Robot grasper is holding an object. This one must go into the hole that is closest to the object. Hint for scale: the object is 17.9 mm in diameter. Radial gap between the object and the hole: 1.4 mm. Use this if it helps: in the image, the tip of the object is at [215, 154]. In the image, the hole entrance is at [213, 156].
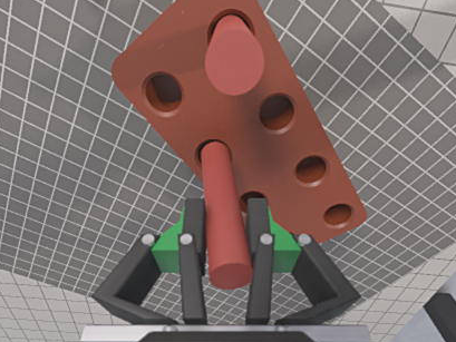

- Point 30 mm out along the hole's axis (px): [211, 180]
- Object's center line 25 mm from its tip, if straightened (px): [213, 174]

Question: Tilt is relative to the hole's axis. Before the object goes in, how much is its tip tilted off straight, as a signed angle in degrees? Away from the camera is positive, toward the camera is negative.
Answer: -4°

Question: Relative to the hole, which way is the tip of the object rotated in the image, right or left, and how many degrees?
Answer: Left, 6 degrees
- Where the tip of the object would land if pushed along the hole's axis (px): [215, 153]
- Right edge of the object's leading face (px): [229, 155]
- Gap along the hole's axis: 1.3 mm
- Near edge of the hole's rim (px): [214, 141]
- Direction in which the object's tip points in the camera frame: [-0.10, -0.66, 0.74]
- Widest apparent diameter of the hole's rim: 32 px
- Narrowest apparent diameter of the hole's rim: 29 px
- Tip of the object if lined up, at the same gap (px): [213, 157]
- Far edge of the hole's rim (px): [212, 171]
